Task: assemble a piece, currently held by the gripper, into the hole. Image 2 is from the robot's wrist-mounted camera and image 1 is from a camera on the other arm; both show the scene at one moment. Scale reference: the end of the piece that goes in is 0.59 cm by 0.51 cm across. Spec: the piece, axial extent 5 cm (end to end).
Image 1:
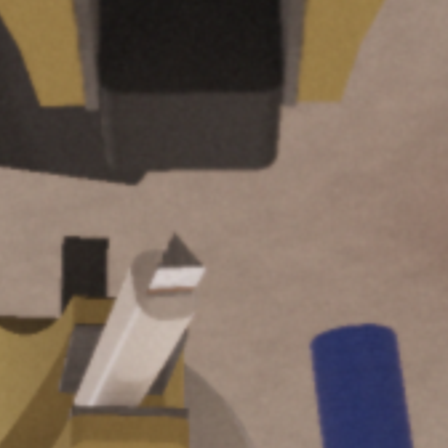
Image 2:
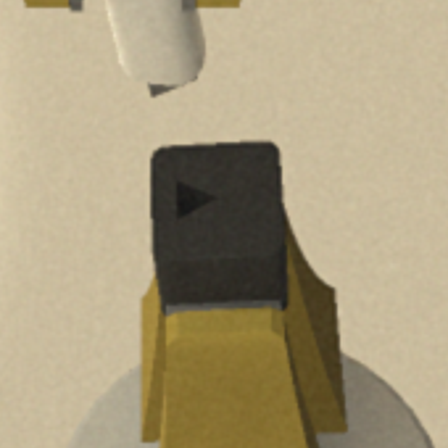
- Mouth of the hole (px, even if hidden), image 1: (191, 128)
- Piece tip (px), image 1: (179, 256)
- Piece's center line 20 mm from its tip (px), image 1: (143, 326)
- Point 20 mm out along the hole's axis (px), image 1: (192, 215)
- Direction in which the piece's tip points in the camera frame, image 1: [0.25, -0.56, -0.79]
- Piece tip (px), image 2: (169, 77)
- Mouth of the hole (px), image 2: (190, 199)
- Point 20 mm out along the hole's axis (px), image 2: (179, 111)
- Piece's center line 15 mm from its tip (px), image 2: (156, 25)
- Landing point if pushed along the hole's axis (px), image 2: (186, 210)
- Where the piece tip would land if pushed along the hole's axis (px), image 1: (176, 133)
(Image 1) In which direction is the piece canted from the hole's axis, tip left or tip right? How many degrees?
13.9° right
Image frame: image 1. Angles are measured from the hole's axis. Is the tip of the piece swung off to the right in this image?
Yes.
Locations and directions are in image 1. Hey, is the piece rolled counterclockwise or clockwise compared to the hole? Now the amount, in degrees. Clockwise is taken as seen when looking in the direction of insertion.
9.8° clockwise
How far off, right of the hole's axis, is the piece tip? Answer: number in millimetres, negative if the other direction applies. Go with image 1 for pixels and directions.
-1.7
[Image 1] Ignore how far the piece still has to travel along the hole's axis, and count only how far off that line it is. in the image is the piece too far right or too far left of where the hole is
too far left
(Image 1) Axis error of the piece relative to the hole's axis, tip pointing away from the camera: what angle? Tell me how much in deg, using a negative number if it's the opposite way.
+1.2
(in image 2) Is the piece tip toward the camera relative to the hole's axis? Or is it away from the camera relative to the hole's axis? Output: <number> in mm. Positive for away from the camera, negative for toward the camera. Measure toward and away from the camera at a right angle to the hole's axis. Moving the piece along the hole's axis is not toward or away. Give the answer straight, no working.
-1.6
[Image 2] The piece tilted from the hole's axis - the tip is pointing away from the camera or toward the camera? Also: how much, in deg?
13.7° away
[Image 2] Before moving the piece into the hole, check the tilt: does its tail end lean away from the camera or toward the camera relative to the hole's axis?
Toward
